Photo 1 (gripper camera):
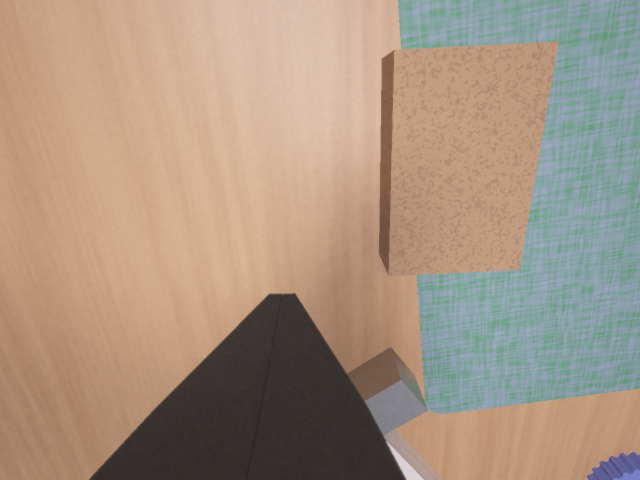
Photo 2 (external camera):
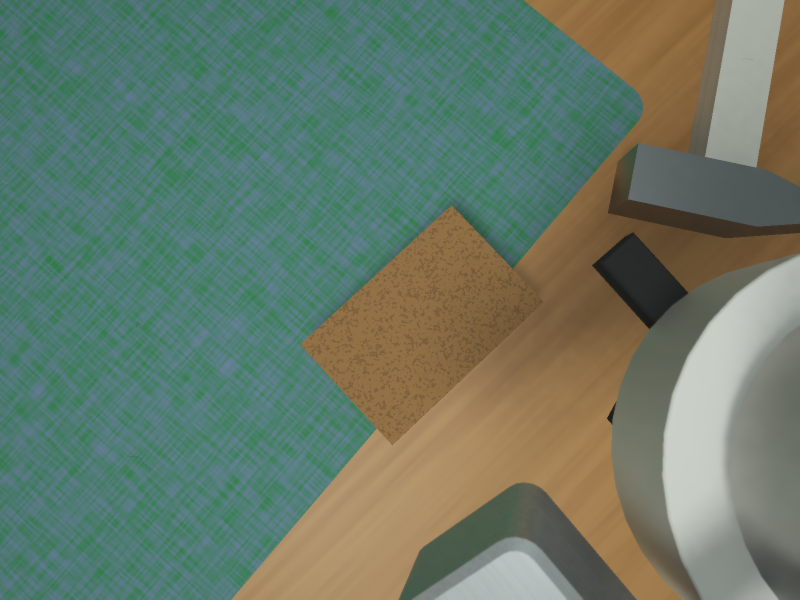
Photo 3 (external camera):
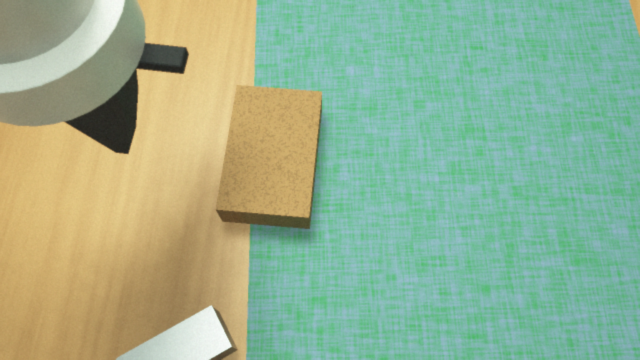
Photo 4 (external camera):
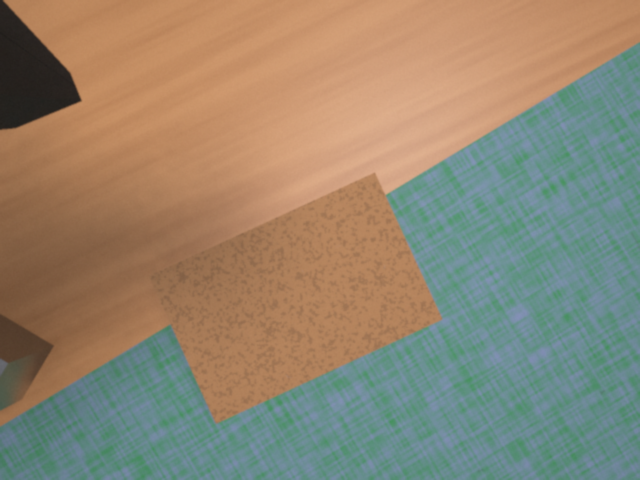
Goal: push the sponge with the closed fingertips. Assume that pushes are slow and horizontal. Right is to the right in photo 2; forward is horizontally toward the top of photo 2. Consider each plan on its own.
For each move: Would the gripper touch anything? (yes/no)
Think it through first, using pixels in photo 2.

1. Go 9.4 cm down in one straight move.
Path of the gripper's tip: (630, 410) to (561, 394)
Height above the table: 8.5 cm to -0.9 cm
After 8.5 cm, a finger hits the table at (573, 382).
Answer: yes

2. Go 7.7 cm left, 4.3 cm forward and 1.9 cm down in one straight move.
Path of the gripper's tip: (630, 410) to (412, 296)
Height above the table: 8.5 cm to 6.6 cm
Nothing is in the way.
Answer: no

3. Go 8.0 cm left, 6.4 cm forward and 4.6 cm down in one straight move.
Path of the gripper's tip: (630, 410) to (404, 254)
Height above the table: 8.5 cm to 3.8 cm
Nothing is in the way.
Answer: no
